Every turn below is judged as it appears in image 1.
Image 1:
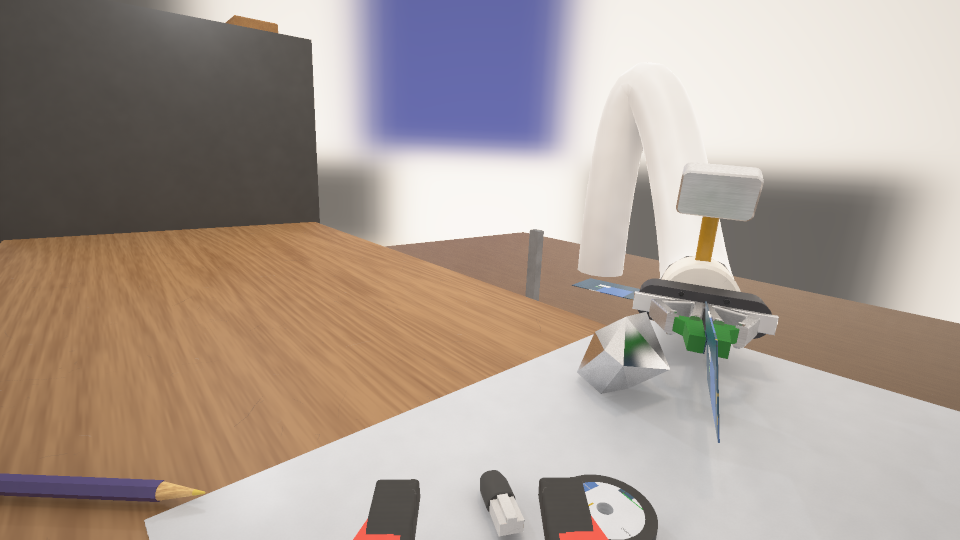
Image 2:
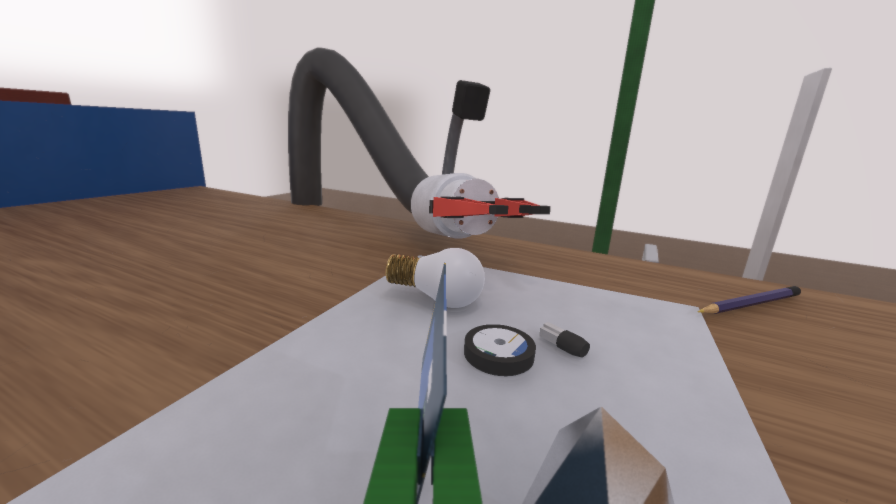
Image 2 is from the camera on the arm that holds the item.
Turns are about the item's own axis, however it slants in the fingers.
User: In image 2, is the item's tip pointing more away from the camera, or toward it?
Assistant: Away
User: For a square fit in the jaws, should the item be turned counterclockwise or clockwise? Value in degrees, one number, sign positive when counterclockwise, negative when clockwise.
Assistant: -11
